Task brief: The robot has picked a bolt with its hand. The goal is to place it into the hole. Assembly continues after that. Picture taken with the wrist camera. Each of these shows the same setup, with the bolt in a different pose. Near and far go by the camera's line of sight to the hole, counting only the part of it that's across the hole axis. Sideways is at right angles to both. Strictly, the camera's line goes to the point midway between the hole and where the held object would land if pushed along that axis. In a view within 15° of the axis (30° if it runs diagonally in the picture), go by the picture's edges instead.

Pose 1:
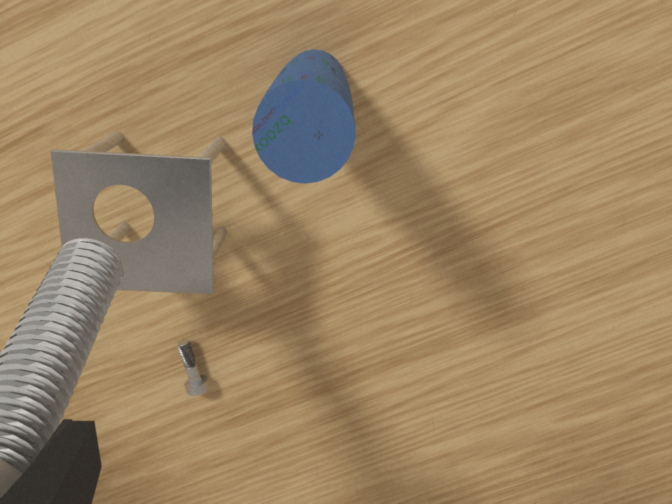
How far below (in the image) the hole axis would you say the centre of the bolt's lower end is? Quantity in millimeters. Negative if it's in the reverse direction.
4.9
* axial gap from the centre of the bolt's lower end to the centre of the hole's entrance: 31.9 mm

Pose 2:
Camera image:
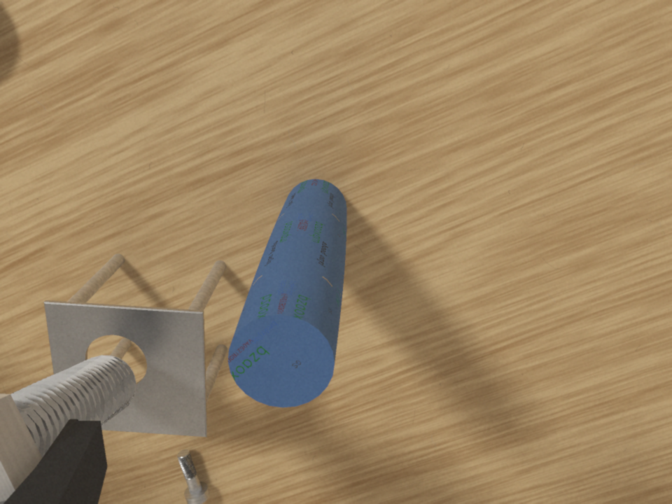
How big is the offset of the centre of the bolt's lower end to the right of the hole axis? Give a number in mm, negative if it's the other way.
1.7
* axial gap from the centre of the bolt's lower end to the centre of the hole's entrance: 13.3 mm

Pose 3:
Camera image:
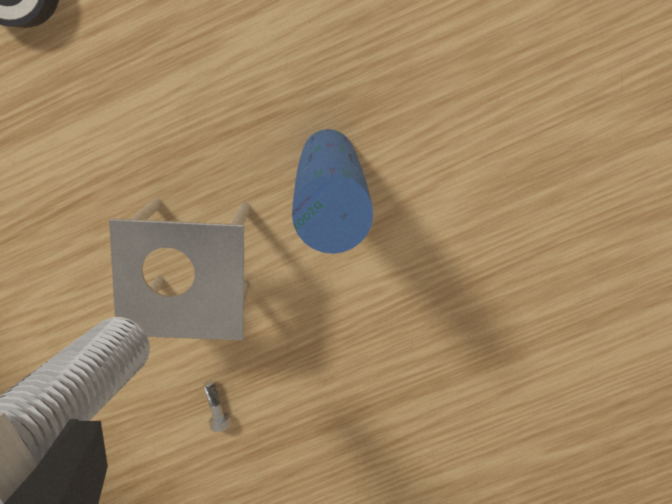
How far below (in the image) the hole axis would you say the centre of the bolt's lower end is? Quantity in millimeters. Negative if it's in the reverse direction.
4.7
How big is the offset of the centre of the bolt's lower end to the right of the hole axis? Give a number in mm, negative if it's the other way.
-2.0
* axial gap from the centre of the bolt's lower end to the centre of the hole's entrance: 56.7 mm

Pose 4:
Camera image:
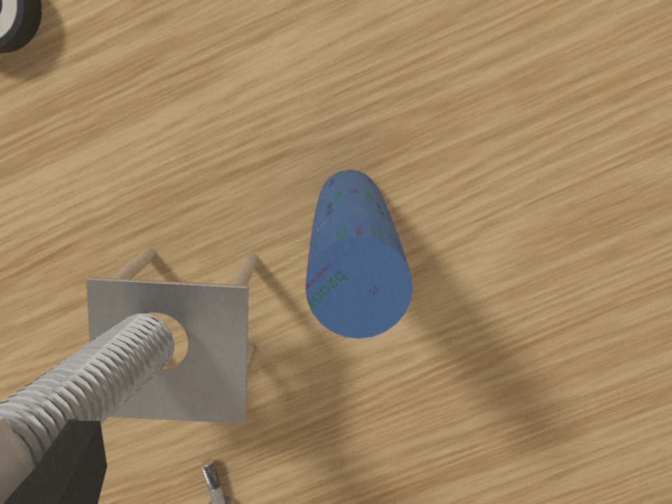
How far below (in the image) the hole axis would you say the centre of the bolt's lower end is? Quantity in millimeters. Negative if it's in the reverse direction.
-4.5
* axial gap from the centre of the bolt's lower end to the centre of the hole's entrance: 9.6 mm

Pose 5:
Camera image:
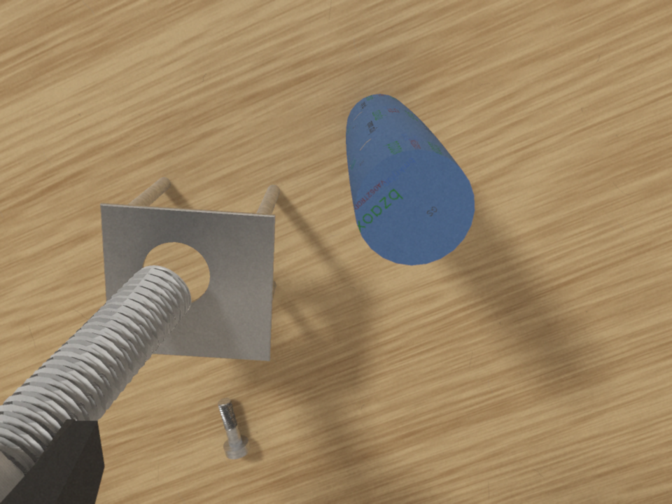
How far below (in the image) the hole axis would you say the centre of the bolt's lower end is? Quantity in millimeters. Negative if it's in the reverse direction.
3.1
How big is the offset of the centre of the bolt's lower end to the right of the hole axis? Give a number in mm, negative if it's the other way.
-2.5
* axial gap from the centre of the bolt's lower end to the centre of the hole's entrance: 6.4 mm

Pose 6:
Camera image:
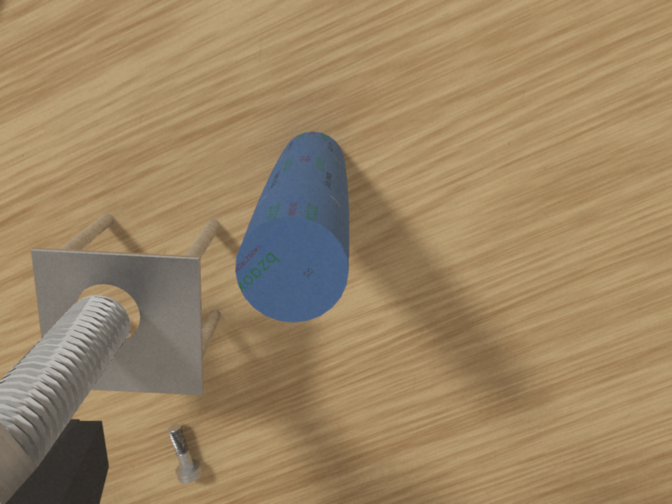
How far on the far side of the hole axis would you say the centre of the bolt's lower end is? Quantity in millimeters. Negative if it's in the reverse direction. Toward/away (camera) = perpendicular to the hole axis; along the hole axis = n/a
0.0
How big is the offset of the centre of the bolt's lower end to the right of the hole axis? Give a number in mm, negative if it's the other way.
0.0
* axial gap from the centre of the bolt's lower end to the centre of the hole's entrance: 5.6 mm

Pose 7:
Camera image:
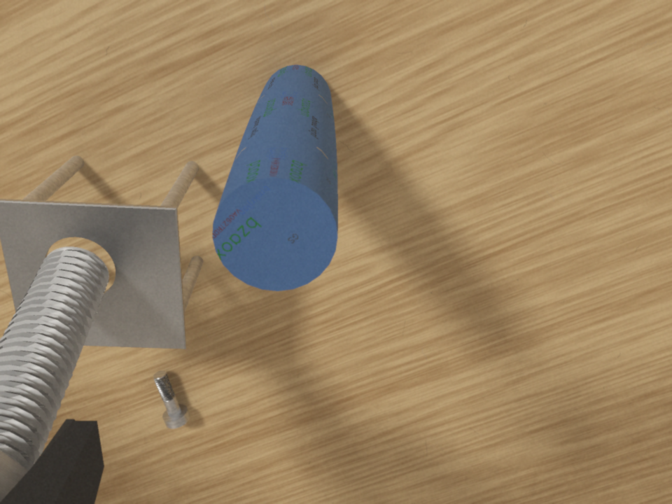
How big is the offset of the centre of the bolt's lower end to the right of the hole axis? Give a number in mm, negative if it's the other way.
-0.3
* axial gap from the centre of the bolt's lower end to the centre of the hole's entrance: 1.7 mm

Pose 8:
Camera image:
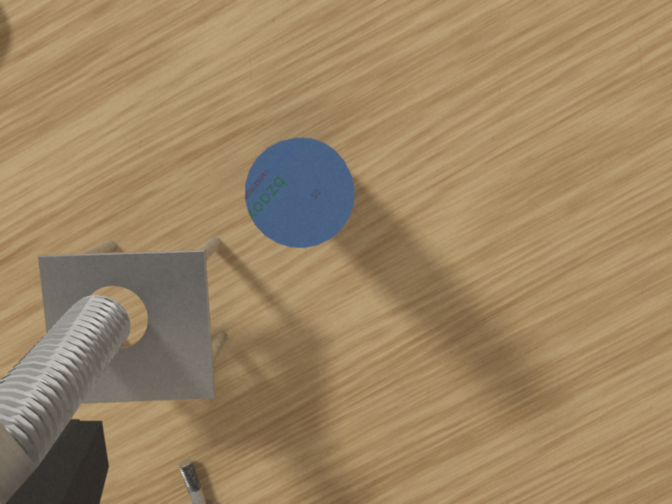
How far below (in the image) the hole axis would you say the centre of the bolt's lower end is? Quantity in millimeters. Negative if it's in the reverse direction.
0.1
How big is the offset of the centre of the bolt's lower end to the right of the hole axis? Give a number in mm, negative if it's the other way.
-3.0
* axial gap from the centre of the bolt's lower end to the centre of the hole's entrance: 4.3 mm
